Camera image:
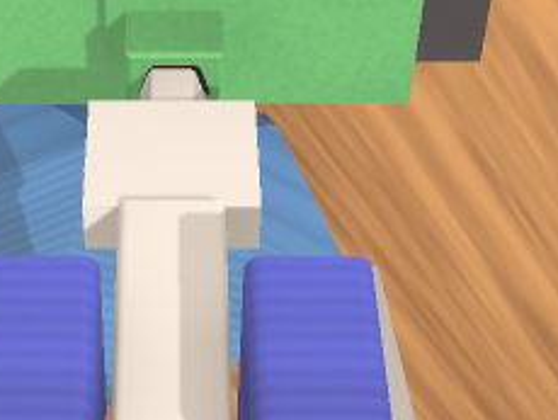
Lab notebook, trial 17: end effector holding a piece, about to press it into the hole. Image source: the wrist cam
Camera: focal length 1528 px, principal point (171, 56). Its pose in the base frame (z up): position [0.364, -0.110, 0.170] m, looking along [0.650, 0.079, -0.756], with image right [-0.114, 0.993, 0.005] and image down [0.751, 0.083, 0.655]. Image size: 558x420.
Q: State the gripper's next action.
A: It's lined up and straight, so guide it straight in.
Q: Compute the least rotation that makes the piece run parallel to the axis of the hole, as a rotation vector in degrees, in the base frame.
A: [0, 0, 0]
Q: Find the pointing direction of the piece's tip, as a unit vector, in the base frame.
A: [0.00, 0.01, -1.00]
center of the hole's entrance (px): (174, 81)
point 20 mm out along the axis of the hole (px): (176, 239)
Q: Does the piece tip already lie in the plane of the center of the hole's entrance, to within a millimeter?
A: yes
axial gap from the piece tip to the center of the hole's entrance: 0.2 mm
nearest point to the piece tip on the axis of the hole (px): (174, 82)
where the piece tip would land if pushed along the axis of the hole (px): (171, 81)
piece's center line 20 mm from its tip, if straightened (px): (173, 241)
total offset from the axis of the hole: 0.3 mm
